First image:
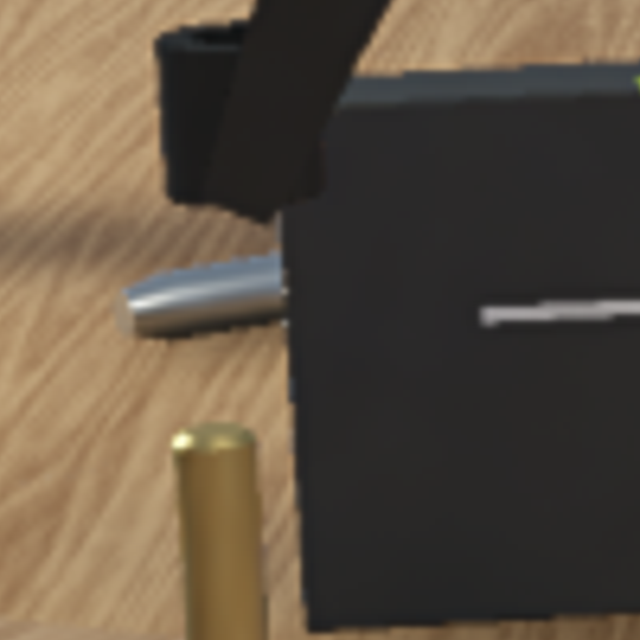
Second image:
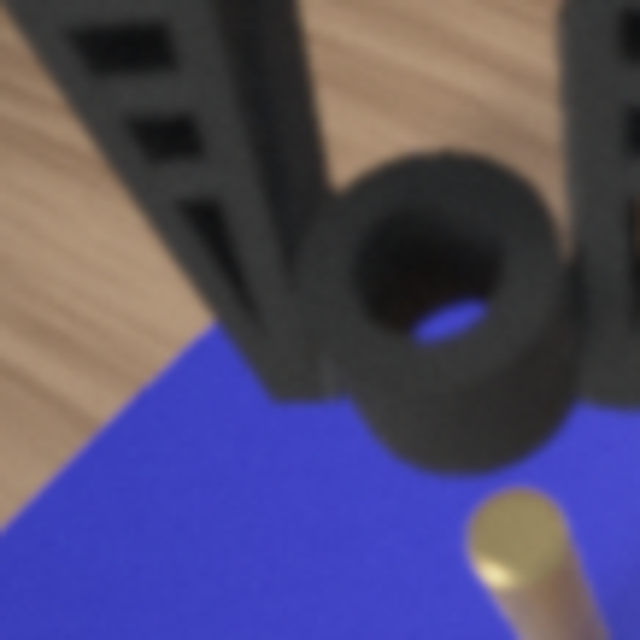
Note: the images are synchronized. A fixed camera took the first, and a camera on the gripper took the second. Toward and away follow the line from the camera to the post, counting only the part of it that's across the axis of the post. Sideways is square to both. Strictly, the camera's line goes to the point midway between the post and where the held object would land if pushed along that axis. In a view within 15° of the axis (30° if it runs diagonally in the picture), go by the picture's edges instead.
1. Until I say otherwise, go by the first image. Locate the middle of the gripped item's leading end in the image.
[246, 192]

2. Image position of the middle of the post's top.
[214, 430]

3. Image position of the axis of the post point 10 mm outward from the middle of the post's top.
[207, 328]

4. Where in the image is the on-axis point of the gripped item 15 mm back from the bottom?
[236, 35]

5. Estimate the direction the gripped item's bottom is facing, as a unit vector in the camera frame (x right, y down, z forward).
[0.04, 0.94, 0.34]

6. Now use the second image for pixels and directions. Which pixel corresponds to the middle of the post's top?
[515, 533]

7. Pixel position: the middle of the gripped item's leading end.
[469, 368]

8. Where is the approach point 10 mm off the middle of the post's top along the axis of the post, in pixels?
[496, 494]

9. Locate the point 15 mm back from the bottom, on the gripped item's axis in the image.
[426, 266]

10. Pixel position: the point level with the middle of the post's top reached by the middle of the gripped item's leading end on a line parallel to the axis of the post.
[517, 479]

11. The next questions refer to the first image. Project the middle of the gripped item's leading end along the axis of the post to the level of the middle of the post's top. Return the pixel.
[260, 428]

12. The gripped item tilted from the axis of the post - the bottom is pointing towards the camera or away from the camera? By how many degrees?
0°
